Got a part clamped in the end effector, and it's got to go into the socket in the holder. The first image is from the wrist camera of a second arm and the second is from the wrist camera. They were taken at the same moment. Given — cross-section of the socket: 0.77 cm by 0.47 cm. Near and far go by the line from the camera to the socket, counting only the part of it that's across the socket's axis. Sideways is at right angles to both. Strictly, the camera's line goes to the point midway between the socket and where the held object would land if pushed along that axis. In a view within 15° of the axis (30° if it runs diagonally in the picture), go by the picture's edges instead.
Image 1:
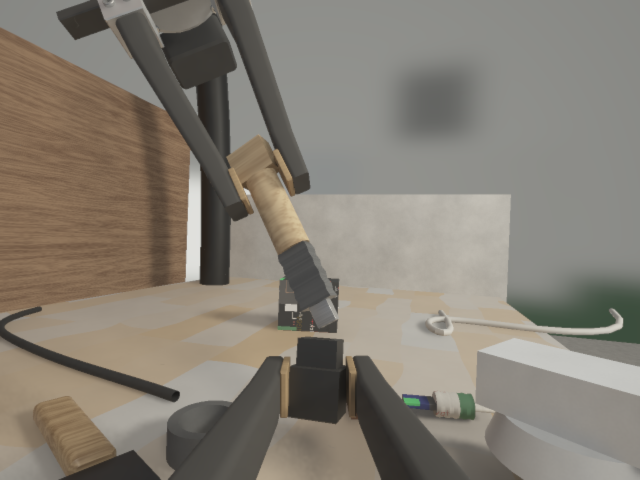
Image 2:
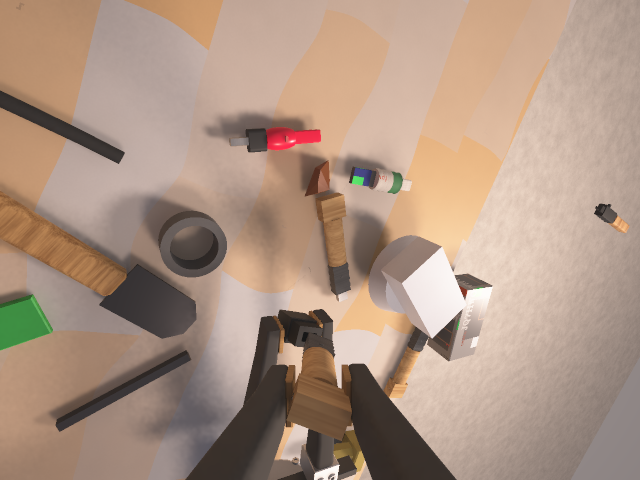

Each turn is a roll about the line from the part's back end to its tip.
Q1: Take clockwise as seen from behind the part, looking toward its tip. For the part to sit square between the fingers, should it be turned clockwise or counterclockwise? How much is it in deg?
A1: counterclockwise, 21°
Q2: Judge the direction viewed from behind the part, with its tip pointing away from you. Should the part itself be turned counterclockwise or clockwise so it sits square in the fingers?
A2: counterclockwise
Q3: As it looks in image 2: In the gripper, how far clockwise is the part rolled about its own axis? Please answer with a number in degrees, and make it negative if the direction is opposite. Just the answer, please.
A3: +21
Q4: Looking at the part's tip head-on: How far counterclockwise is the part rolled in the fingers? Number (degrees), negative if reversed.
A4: +21
